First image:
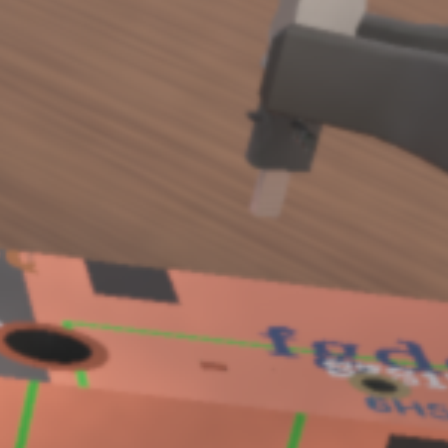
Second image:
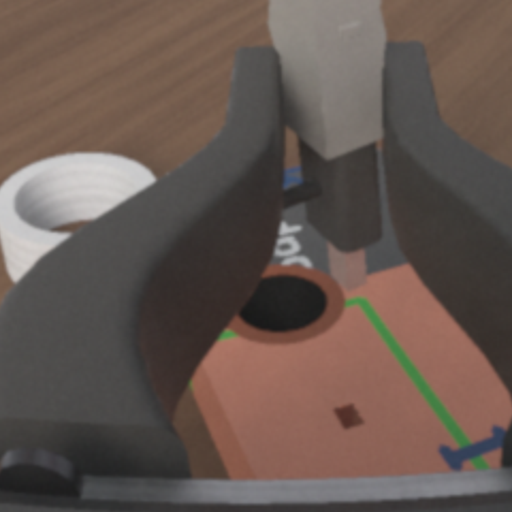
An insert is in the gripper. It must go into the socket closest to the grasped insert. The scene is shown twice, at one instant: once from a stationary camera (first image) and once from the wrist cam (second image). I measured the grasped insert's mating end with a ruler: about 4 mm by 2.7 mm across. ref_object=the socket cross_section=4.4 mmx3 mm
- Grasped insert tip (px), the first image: (263, 213)
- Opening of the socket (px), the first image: (213, 366)
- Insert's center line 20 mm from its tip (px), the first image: (296, 92)
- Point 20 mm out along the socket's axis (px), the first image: (243, 250)
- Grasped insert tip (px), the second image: (348, 280)
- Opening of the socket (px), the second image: (348, 416)
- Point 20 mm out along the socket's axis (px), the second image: (344, 310)
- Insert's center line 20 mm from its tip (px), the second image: (336, 146)
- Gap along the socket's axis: 26.4 mm
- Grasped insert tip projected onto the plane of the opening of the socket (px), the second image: (354, 424)
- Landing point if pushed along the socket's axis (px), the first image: (224, 367)
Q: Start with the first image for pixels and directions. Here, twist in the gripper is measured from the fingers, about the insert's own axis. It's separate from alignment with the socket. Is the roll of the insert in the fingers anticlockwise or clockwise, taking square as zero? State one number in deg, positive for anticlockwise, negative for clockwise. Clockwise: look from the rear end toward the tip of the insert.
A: 30.5
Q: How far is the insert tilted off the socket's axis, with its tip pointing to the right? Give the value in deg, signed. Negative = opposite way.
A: -0.7
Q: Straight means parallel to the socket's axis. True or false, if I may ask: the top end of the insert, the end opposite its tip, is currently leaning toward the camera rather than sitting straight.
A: True
